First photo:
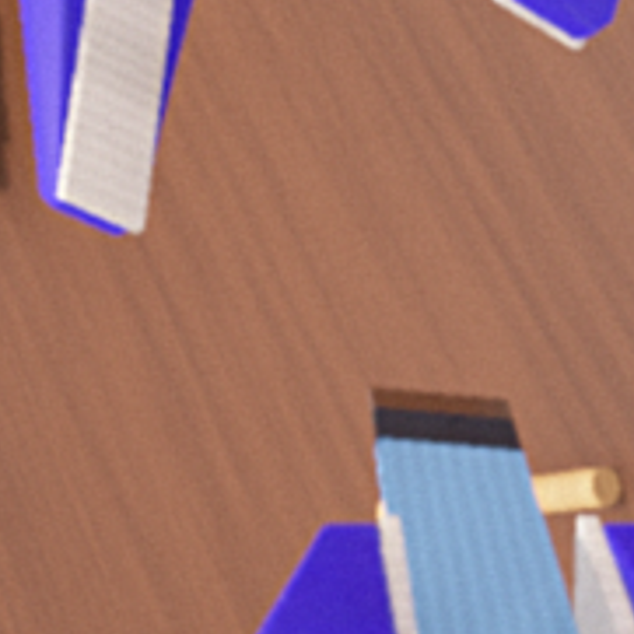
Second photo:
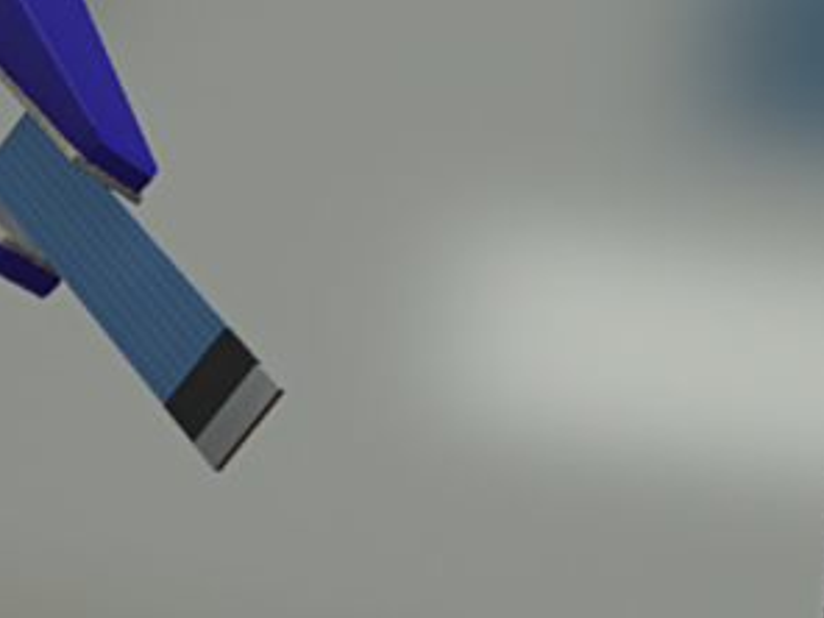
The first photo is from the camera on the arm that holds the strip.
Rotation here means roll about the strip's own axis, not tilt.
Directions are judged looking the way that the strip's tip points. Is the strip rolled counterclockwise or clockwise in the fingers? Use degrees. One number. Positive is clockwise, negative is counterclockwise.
5.5
